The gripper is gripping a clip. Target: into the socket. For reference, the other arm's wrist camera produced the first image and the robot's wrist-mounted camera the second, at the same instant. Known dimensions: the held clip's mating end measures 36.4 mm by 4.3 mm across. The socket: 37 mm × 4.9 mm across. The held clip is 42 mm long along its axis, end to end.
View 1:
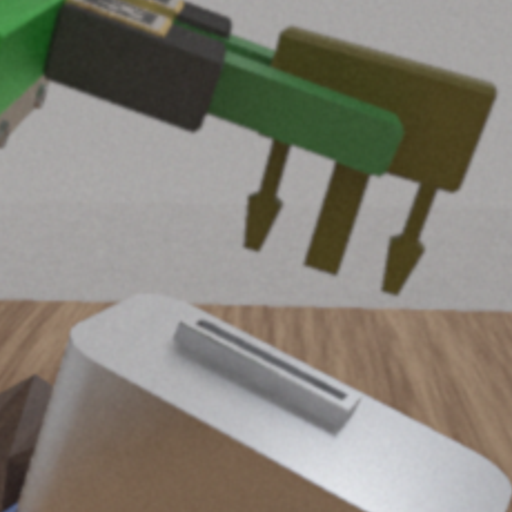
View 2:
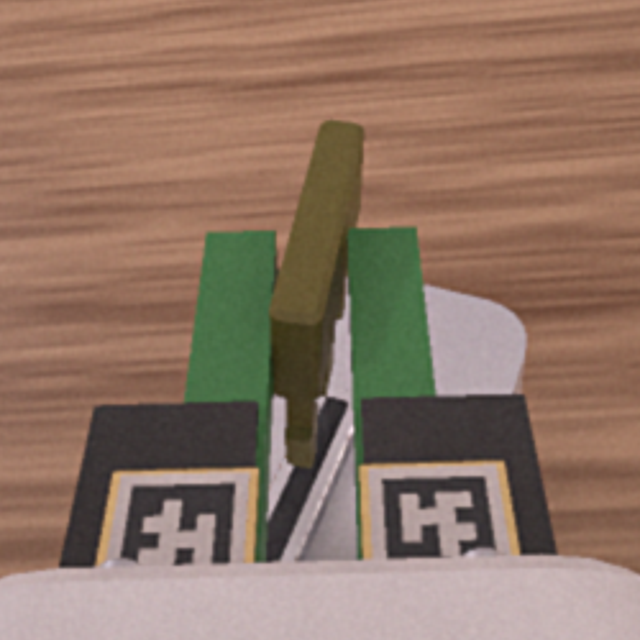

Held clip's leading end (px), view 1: (320, 268)
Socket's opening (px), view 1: (270, 358)
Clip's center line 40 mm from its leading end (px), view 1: (386, 65)
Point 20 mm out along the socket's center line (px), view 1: (306, 276)
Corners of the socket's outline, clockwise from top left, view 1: (193, 323), (202, 318), (349, 394), (342, 401)
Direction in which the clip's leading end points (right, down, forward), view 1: [-0.20, 0.80, 0.56]
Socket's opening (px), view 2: (303, 476)
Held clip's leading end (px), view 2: (317, 379)
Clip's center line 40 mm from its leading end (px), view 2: (321, 215)
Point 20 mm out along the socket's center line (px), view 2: (298, 401)
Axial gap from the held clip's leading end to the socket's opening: 23.7 mm
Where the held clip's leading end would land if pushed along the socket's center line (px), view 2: (321, 468)
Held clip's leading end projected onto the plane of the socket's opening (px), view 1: (277, 367)
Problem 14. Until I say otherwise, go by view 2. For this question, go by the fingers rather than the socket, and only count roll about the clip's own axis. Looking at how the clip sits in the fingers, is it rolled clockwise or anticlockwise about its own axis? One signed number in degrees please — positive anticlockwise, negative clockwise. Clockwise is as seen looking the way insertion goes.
-11
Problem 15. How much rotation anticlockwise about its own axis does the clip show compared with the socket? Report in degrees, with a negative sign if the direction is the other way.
+11
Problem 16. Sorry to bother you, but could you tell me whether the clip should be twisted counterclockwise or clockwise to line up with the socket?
Clockwise
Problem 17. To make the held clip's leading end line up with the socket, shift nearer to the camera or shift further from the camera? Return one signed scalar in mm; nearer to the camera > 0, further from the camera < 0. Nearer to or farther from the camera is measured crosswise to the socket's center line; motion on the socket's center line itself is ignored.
+1.4
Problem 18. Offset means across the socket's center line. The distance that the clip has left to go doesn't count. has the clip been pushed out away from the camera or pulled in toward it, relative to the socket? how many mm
pushed out away from the camera, 1.4 mm
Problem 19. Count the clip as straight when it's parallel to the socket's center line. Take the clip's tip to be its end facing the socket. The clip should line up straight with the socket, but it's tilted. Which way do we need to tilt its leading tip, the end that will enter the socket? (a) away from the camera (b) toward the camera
b
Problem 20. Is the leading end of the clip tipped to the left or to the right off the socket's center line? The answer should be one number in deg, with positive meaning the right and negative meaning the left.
-2
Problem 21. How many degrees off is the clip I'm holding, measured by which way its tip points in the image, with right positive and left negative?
-2°
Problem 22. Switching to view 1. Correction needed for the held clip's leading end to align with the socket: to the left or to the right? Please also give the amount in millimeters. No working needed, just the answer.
Left, 2.1 mm
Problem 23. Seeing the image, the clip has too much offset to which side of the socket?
The right
